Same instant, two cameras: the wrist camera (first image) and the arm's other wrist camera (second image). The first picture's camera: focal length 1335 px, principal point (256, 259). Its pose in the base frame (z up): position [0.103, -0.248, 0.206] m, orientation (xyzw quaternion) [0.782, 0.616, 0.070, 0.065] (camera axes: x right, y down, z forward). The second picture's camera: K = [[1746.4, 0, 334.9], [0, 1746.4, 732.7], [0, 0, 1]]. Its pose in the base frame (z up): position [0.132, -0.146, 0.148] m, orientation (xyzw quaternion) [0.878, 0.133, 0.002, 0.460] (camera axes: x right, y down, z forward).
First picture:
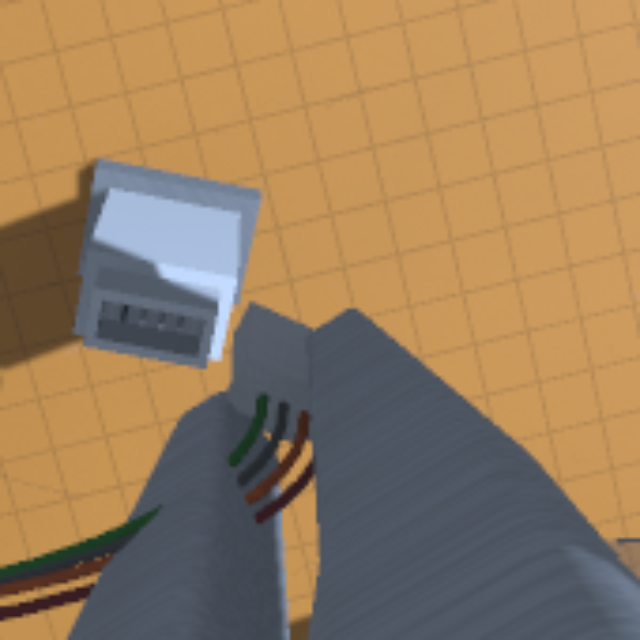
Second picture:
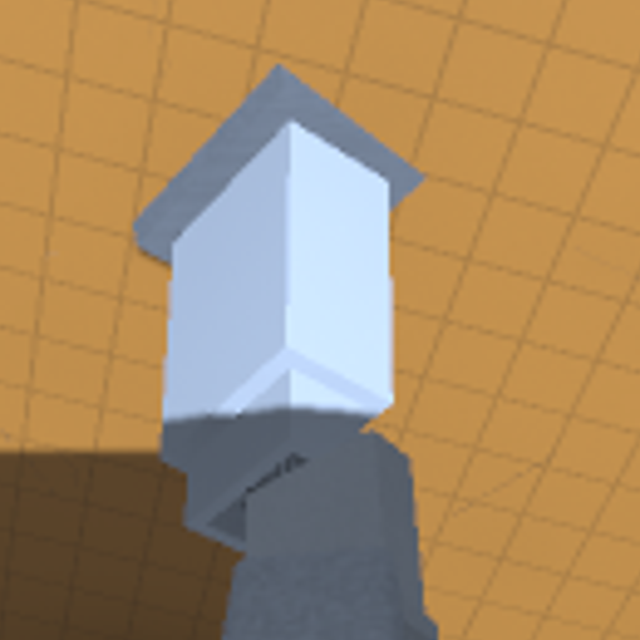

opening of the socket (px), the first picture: (150, 329)
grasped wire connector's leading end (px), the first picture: (290, 338)
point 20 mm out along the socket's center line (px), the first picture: (137, 395)
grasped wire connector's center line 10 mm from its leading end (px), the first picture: (292, 376)
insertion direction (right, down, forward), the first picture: [0.00, -0.33, 0.94]
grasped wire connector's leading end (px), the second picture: (326, 474)
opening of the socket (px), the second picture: (272, 501)
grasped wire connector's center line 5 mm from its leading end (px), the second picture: (330, 525)
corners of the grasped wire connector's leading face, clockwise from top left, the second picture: (244, 492), (373, 425), (410, 455), (283, 519)
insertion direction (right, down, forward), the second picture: [0.00, -0.86, 0.50]
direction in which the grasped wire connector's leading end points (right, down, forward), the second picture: [-0.06, -0.88, 0.48]
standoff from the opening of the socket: 1.1 cm
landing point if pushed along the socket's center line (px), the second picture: (326, 373)
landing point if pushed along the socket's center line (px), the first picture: (288, 305)

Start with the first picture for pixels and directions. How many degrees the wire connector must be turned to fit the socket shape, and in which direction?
14° counterclockwise

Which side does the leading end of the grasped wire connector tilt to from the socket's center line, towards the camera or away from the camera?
towards

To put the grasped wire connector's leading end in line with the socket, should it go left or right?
left

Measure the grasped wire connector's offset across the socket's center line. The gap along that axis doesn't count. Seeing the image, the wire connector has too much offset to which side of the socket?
The right

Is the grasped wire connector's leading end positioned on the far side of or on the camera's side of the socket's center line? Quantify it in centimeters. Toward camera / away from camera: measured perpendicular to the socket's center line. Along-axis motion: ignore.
0.5 cm to the camera's side

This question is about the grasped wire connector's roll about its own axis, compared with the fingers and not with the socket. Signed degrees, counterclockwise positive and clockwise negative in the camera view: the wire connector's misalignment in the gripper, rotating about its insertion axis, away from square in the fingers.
29°
